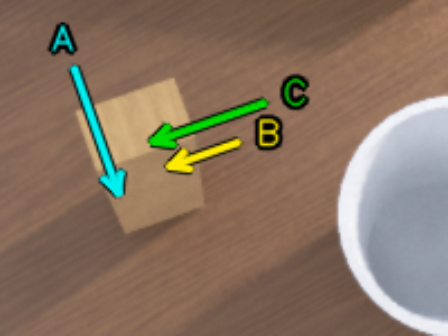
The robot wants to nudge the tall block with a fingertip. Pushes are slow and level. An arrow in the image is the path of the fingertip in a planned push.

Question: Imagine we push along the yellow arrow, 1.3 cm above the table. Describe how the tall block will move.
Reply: It slides, and turns counterclockwise by about 25° (seen from above).
